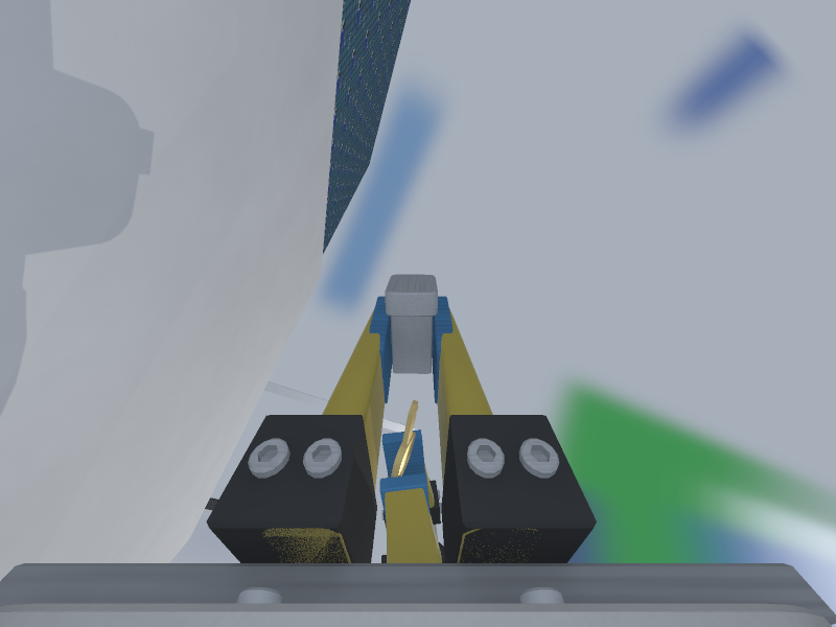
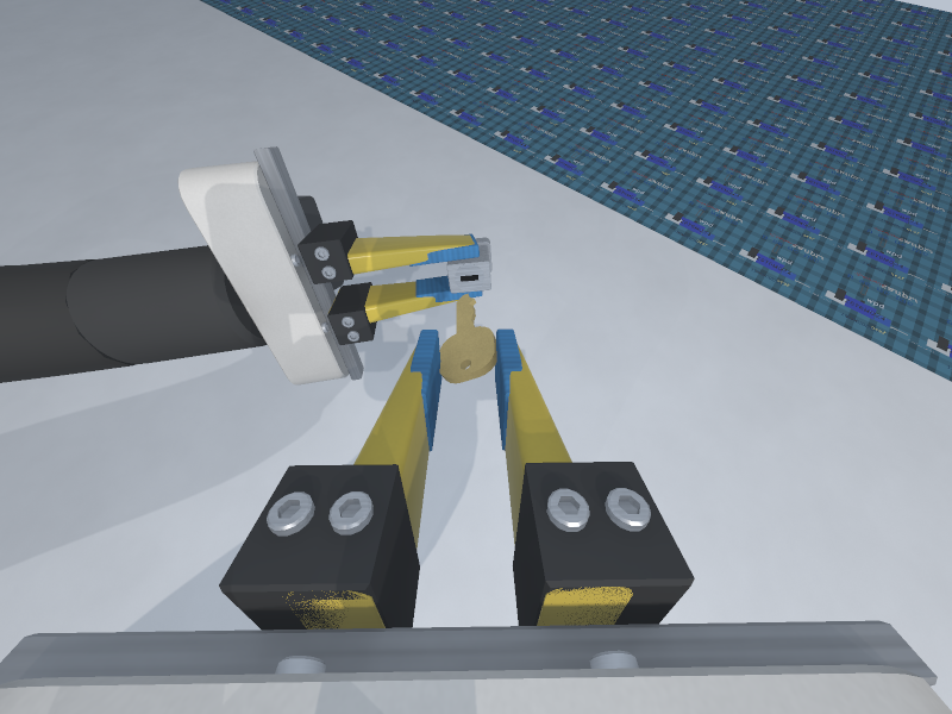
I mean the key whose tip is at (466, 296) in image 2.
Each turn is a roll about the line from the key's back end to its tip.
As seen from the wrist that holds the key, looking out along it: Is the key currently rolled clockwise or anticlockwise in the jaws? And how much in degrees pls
Anticlockwise, 24°
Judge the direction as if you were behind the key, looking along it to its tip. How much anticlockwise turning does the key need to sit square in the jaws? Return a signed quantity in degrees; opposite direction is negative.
-24
